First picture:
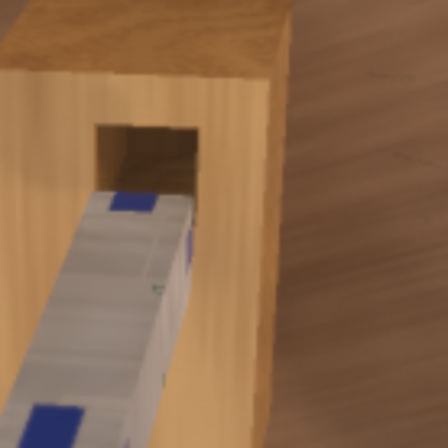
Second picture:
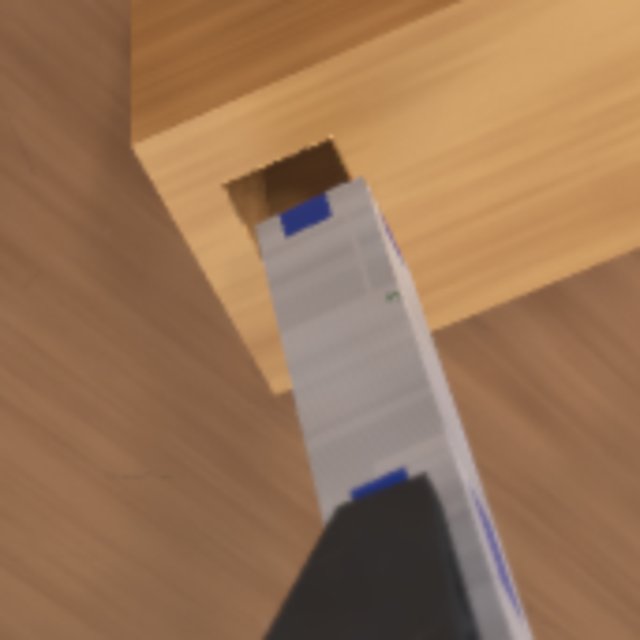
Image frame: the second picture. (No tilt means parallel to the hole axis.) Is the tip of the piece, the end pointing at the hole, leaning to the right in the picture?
No
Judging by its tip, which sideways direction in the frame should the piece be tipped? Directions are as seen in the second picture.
Right
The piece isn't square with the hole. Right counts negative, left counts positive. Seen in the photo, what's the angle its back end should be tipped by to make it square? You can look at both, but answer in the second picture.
4°
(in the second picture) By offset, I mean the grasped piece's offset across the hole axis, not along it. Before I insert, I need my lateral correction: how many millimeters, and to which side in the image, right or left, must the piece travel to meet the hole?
3 mm, left
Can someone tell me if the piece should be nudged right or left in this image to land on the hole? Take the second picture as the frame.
It should be nudged left.
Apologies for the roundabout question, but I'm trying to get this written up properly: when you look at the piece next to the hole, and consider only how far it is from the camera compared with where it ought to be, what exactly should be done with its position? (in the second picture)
Move it farther from the camera
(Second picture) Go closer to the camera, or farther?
Farther.
